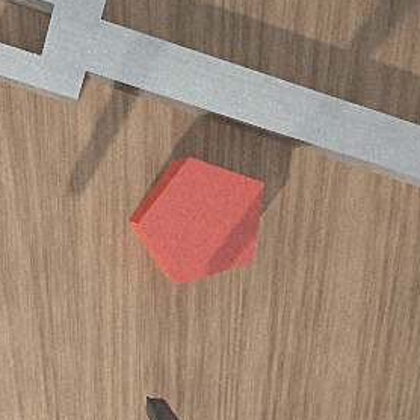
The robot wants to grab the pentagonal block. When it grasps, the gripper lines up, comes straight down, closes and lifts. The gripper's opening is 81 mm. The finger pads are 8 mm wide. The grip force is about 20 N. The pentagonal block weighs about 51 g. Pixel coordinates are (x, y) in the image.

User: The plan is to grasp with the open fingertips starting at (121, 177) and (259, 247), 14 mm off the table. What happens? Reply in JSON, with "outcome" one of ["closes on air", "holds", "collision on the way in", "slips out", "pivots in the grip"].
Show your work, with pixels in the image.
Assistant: Way in: clear.
The fingers overlap it by 9 mm from their tips.
Width at the pads: 55 mm
Once gripped, the pads press on it about 20° from head-on.
Weight: about 51 g
Center of mass: (195, 221), 3 mm horizontally from the middle of where it's gripped
The pads can hold that.
Answer: {"outcome": "holds"}
